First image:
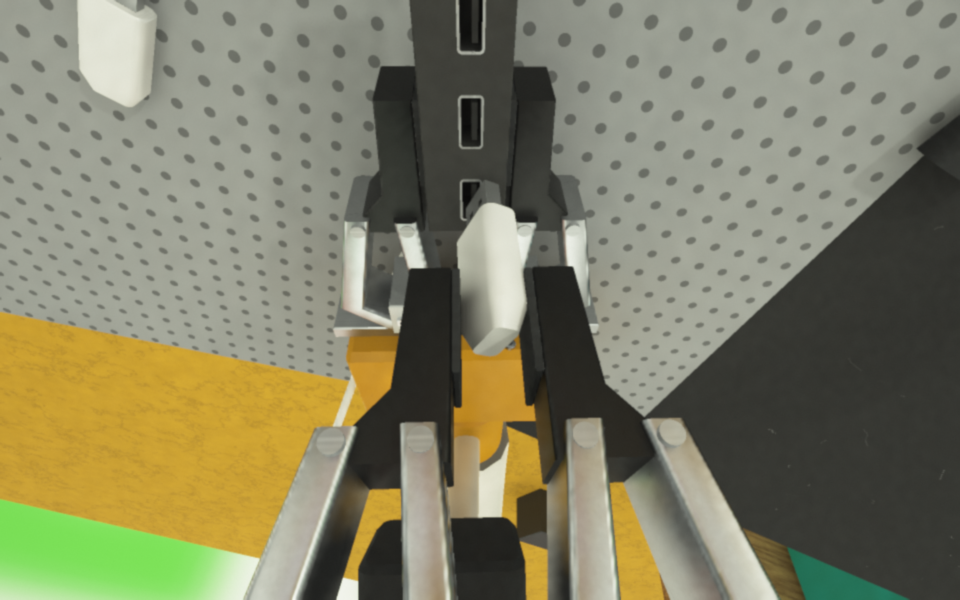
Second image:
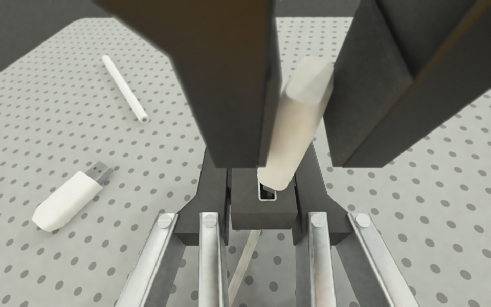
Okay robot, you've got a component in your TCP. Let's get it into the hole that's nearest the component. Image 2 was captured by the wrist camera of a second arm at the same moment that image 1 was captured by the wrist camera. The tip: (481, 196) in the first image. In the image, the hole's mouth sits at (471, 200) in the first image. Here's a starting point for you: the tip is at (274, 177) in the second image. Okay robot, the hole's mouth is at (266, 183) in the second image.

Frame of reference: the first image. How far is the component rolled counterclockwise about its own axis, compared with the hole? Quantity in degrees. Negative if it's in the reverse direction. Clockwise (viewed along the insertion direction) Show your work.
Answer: Across its tip, its midline runs from (474, 194) to (488, 199)
Matched to the hole, that would run from (473, 197) to (489, 196)
So it's rolled about 26° clockwise
Answer: -26
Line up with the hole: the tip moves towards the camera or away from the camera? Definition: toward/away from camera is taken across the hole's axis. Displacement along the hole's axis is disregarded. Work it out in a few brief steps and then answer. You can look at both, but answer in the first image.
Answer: The first image: tip at (481, 196), hole at (471, 200)
The second image: tip at (274, 177), hole at (266, 183)
Let g be the gap along the axis, d the offset away from the first image's camera, and s the offset to the right in the first image
s ≈ 3.0 mm
In the first image it looks -0.9 mm out along the axis: 0.56 g + 0.83 d - 0.02 s = -0.9
In the second image it looks 2.5 mm out along the axis: 0.51 g - 0.84 d + 0.19 s = 2.5
Solving: g = 1.0 mm, d = -1.7 mm
Answer: Away
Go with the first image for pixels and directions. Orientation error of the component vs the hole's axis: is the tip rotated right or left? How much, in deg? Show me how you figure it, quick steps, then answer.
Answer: Tip at (481, 196)
30 mm back along its center line: (489, 283)
If it were straight, that would be at (486, 270)
The difference has a component of 3.5 px right
At about 4.22 px/mm, that's 3.5 / 4.22 = 0.8 mm
Its back end leans asin(0.8 / 30) = 2° that way, so its tip points left
Answer: Left, 2 deg
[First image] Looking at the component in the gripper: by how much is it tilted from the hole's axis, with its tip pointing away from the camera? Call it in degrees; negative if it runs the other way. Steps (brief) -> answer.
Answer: If it were straight, the component would be seen about 34° from end-on
It's seen about 43° from end-on
Its back end leans 43 - 34 = 9° away from the camera, so its tip points towards the camera
Answer: -9
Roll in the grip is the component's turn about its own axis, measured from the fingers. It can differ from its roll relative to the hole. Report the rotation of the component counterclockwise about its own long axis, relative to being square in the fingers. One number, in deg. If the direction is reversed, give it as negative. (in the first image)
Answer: -26
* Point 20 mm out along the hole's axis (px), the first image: (472, 246)
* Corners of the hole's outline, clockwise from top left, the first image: (461, 181), (480, 181), (479, 218), (462, 218)
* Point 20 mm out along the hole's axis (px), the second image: (271, 148)
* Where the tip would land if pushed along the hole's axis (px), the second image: (274, 178)
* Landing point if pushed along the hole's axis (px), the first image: (481, 194)
